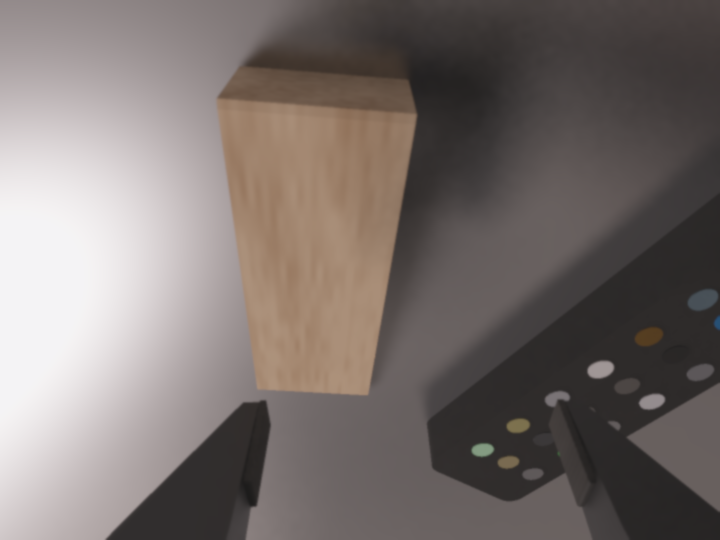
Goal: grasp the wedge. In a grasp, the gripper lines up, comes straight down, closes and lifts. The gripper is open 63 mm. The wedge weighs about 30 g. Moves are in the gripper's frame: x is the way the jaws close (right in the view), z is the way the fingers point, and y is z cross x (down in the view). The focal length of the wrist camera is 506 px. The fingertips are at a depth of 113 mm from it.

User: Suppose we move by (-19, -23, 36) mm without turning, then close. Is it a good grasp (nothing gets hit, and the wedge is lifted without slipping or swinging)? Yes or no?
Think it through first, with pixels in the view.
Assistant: Open fingertips: (203, 238) and (453, 237)
Their height above the table: 9 mm
Way in: clear.
The fingers overlap it by 7 mm from their tips.
Width at the pads: 37 mm
Once gripped, the pads press on it about 5° from head-on.
Weight: about 30 g
Center of mass: (317, 238), 1 mm horizontally from the middle of where it's gripped
The pads can hold that.
Answer: Yes

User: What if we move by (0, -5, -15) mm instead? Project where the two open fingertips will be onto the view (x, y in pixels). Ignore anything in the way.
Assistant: (254, 461) and (581, 460)

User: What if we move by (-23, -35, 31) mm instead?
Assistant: (172, 205) and (444, 203)

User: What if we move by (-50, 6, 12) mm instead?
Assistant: (80, 388) and (332, 387)
